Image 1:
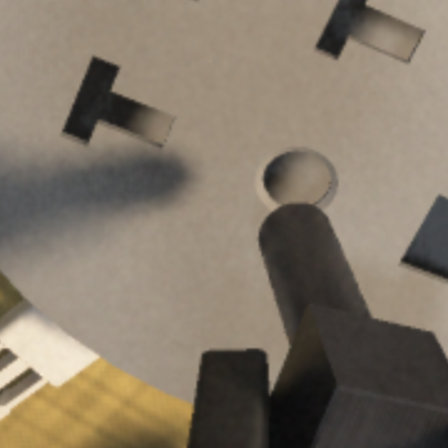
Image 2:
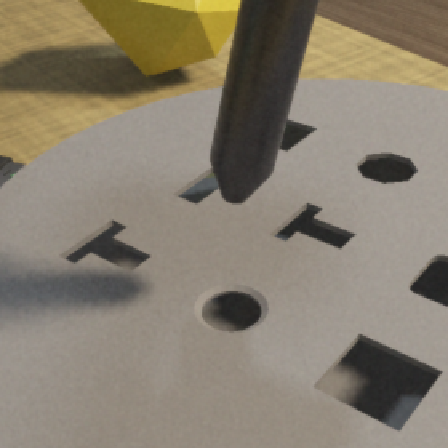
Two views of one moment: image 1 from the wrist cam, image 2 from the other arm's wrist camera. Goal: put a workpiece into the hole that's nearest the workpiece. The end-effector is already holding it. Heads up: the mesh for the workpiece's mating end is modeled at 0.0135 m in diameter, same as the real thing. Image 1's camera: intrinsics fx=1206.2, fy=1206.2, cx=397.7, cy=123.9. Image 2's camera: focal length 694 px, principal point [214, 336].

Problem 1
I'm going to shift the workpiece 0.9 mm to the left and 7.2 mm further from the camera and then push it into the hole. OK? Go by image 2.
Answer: Not yet. That move goes the wrong way. Swing the workpiece's back end 12° to the left and 2° nearer to the camera, pivoting on its tip. Shift the workpiece 0.9 mm to the left and 7.2 mm nearer to the camera. Then push it straight in.
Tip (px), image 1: [288, 216]
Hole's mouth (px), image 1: [296, 182]
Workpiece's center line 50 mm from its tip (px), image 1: [343, 365]
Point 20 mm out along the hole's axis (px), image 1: [293, 235]
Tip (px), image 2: [233, 197]
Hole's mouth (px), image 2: [231, 307]
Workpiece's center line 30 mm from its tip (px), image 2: [266, 56]
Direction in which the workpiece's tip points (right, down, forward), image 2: [-0.18, 0.73, 0.66]
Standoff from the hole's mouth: 24.9 mm
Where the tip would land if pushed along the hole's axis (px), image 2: [234, 287]
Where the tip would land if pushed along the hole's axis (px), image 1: [292, 152]
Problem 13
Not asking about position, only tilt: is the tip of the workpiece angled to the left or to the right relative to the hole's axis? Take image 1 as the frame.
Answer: Left
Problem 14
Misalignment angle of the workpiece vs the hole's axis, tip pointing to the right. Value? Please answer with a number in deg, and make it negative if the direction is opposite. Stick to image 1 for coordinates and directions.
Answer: -11
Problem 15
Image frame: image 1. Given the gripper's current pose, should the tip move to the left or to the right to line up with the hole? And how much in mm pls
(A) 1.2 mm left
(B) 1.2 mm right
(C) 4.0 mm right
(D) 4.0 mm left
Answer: B
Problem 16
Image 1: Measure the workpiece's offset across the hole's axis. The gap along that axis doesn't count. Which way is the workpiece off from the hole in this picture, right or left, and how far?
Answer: Left, 1.2 mm
